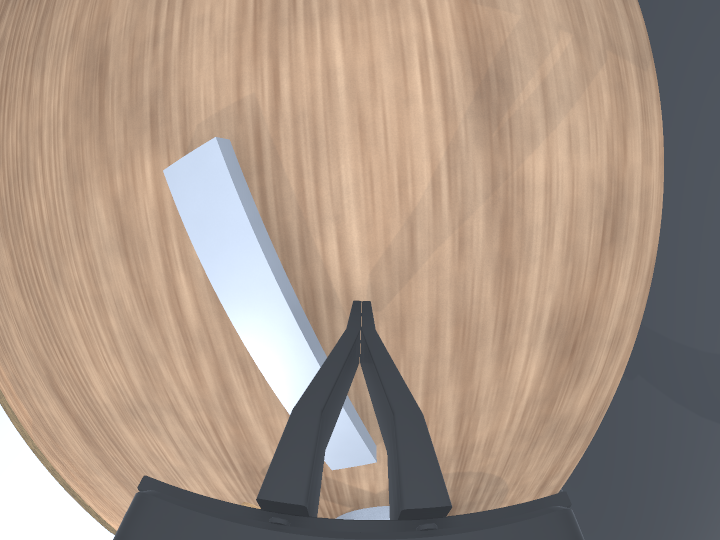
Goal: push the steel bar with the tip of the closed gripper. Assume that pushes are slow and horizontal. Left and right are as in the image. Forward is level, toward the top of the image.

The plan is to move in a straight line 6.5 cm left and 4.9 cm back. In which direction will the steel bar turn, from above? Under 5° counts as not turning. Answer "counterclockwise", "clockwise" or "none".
clockwise
